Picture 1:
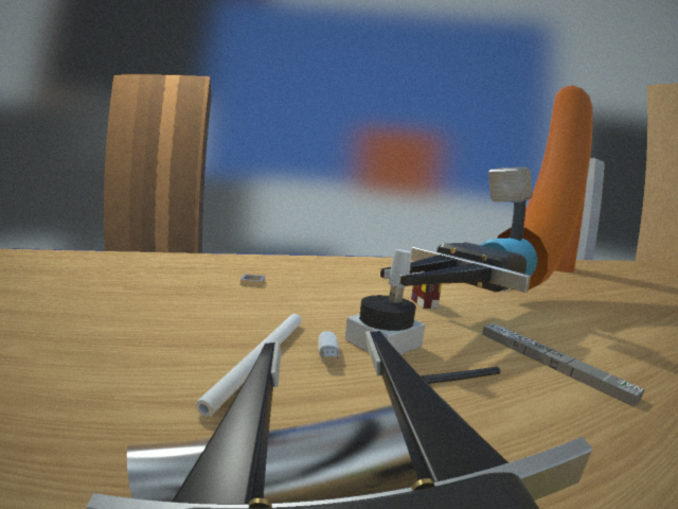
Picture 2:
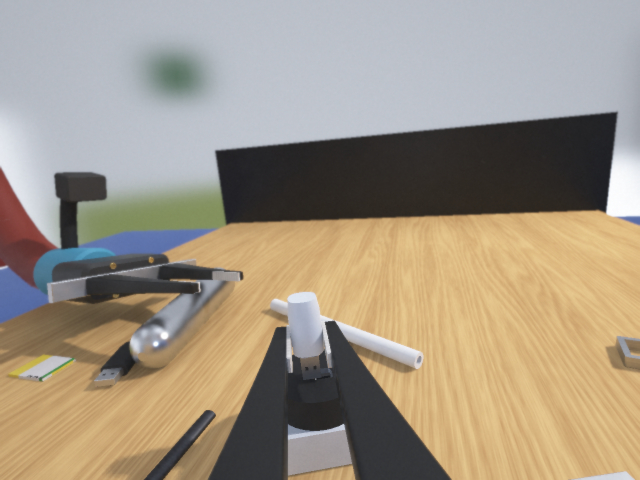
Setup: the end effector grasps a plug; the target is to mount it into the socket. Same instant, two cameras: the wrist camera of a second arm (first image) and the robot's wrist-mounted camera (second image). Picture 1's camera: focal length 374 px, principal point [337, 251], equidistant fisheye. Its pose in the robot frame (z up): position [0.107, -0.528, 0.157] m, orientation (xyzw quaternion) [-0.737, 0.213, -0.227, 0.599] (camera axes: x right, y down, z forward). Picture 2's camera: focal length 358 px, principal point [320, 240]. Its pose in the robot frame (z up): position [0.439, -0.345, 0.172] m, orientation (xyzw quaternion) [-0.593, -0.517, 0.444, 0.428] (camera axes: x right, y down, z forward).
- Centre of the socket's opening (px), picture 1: [387, 301]
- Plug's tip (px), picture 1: [394, 301]
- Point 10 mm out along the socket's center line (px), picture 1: [388, 289]
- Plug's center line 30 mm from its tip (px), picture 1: [401, 261]
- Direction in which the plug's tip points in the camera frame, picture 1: [-0.13, 0.98, 0.17]
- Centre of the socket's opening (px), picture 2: [323, 373]
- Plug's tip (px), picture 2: [311, 373]
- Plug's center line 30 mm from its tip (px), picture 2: [303, 313]
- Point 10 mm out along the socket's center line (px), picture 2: [321, 353]
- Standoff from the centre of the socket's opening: 2 mm
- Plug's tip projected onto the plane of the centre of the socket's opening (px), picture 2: [312, 377]
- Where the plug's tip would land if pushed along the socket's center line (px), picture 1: [394, 303]
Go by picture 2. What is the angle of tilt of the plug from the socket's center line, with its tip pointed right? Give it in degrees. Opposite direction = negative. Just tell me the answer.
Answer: 1
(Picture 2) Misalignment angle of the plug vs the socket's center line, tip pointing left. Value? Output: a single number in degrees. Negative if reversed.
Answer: -1
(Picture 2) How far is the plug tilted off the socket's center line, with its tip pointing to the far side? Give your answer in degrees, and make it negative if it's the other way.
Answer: 3
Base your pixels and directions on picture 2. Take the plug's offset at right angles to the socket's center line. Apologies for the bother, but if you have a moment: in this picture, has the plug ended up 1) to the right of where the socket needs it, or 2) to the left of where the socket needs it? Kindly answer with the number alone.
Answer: 2
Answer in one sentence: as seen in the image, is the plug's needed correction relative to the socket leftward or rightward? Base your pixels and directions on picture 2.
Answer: Its needed correction is rightward.
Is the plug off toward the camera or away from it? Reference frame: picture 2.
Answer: toward
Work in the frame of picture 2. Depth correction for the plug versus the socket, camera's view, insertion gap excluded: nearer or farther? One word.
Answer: farther
